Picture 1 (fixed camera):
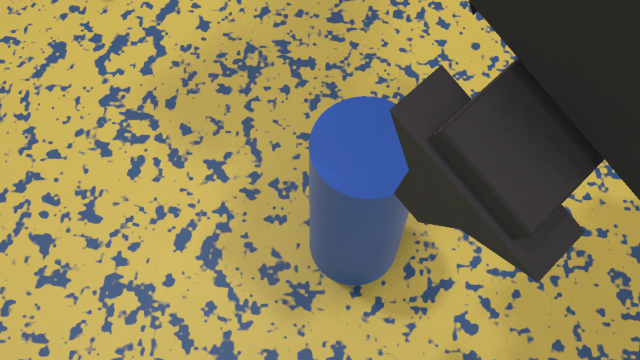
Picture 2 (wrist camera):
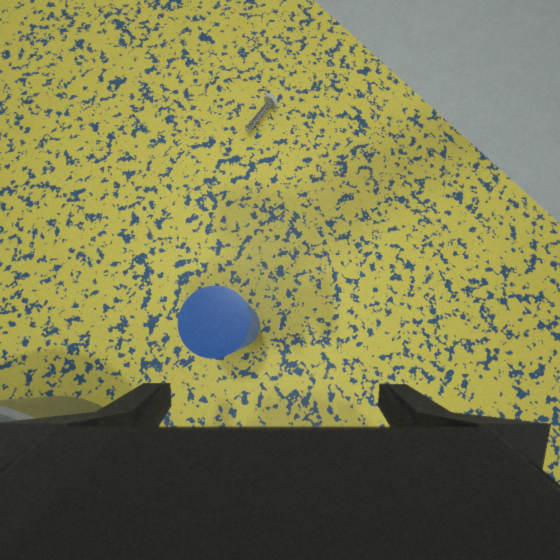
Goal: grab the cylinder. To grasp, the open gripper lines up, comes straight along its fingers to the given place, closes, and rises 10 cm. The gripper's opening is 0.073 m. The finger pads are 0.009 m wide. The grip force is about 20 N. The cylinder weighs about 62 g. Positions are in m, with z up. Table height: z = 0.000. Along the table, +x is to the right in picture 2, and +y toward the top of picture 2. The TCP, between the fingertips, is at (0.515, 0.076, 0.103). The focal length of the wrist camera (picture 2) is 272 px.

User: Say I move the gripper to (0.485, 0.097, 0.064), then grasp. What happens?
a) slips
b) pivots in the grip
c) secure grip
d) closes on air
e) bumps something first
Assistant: c

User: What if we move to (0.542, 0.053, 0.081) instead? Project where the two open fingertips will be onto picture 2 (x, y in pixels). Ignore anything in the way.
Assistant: (253, 438) and (427, 438)

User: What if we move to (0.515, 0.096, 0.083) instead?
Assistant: (192, 334) and (358, 335)
